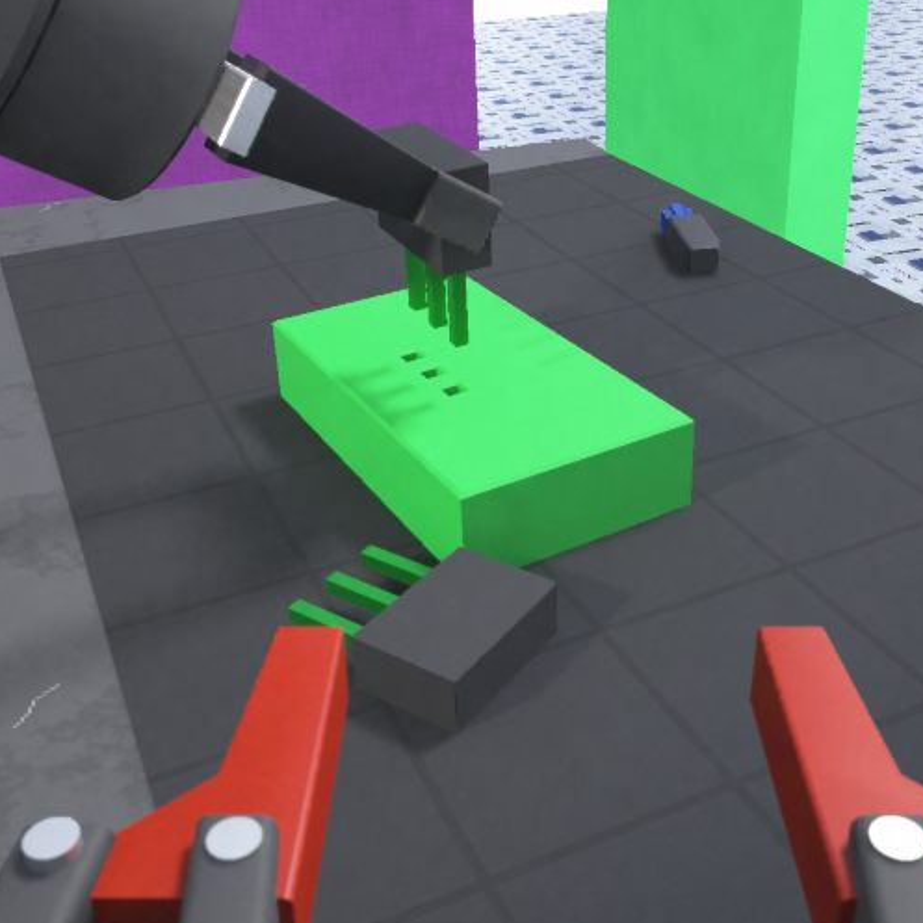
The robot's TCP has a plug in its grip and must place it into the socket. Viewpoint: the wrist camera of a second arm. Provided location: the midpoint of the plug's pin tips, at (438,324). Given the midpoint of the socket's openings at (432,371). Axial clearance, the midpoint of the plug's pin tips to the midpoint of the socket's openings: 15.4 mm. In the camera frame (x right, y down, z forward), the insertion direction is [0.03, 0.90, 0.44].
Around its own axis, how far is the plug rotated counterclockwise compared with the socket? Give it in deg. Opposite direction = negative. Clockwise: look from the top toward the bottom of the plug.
-1.8

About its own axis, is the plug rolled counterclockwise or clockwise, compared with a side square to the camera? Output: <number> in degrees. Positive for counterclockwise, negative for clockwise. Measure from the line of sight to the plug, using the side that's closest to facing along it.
+24.6

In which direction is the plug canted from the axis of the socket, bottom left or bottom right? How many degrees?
0.1 degrees right

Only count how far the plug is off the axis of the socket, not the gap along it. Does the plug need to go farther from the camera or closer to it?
Farther from the camera, by 4.4 mm.

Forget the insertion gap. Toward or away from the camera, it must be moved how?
Away from the camera

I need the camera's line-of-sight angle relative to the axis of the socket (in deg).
64.0

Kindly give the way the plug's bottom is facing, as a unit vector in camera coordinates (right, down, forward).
[0.03, 0.88, 0.48]

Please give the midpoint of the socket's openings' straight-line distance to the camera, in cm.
32.4 cm

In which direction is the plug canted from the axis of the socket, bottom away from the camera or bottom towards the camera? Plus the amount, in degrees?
2.7 degrees away

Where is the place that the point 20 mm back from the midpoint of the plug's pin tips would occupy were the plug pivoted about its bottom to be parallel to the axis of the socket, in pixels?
(433,251)

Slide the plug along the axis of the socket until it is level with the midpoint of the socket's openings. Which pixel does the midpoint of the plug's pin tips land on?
(441,378)

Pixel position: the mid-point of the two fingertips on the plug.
(438,198)
